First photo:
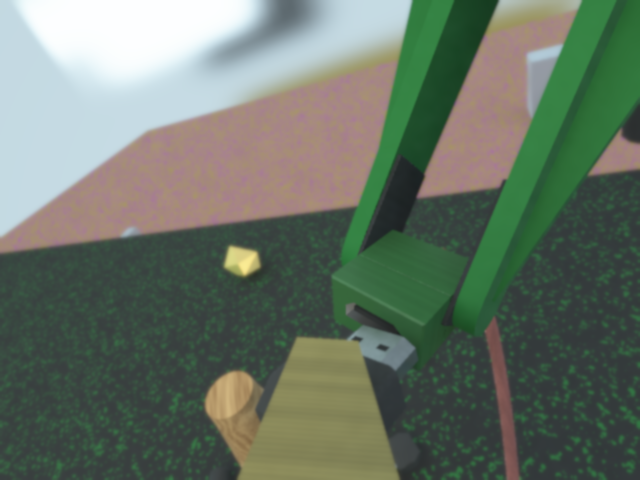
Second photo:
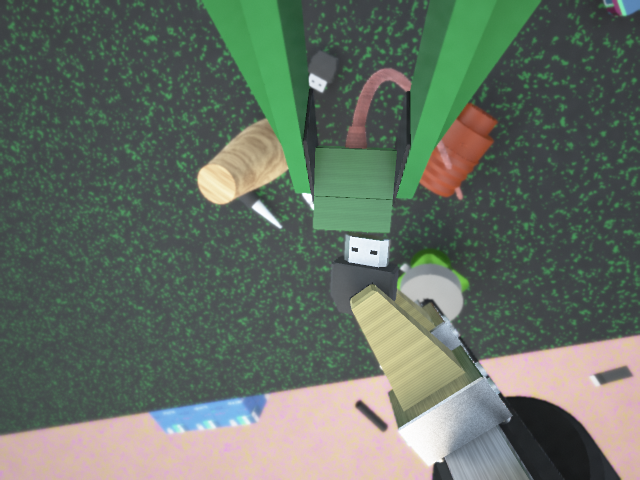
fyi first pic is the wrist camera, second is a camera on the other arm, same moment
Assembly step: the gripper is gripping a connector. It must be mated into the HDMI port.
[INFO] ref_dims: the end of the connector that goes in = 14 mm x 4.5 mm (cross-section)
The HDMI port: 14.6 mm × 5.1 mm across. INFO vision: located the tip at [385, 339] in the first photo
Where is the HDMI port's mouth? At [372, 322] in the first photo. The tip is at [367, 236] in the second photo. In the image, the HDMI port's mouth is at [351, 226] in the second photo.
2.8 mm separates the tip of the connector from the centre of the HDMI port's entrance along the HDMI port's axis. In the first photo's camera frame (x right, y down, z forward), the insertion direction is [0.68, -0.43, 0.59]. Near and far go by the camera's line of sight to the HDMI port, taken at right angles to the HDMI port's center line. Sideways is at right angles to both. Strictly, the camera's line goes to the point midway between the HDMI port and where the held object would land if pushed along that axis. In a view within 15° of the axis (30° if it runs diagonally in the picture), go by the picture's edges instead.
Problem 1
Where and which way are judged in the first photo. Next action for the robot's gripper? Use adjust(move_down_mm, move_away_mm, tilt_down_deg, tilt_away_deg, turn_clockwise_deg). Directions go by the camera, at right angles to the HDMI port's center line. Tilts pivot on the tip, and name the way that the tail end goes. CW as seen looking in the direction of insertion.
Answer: adjust(-4.2, 3.1, 0, 0, 18)
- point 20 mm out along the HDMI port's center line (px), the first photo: [304, 385]
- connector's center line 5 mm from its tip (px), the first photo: [370, 355]
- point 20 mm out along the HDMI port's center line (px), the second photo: [347, 285]
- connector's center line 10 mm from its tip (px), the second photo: [365, 266]
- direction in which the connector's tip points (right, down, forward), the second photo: [0.03, -0.96, -0.28]
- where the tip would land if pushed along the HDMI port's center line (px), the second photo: [367, 227]
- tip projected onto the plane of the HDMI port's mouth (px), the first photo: [393, 331]
